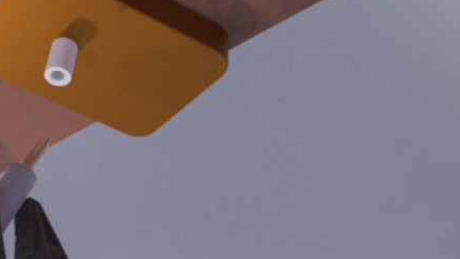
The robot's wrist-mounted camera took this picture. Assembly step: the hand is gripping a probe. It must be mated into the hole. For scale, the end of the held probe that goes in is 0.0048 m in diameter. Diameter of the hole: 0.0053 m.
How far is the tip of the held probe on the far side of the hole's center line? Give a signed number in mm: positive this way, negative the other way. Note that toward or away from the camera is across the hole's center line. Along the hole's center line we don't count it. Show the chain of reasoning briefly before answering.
Leading end at (49, 136), hole at (57, 76)
Gap along the axis ≈ 22.3 mm
Pushed straight in, it lands at (60, 89)
Its miss has a component of 11.6 px to the far side
Scale that way ≈ 1.8 px/mm
Offset = 11.6 / 1.8 = 6.4 mm
Answer: 6.4
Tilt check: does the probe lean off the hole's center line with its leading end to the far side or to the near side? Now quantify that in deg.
far side, 12 deg
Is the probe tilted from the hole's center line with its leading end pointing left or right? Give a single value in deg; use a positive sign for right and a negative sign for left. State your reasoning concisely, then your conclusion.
Leading end at (49, 136)
30 mm back along its center line: (11, 190)
If it were straight, that would be at (31, 209)
The difference has a component of 23.8 px left
At about 3.11 px/mm, that's 23.8 / 3.11 = 7.7 mm
Its back end leans asin(7.7 / 30) = 15° that way, so its leading end points right
Answer: 15
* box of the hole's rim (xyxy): [50, 71, 64, 81]
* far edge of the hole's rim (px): (56, 81)
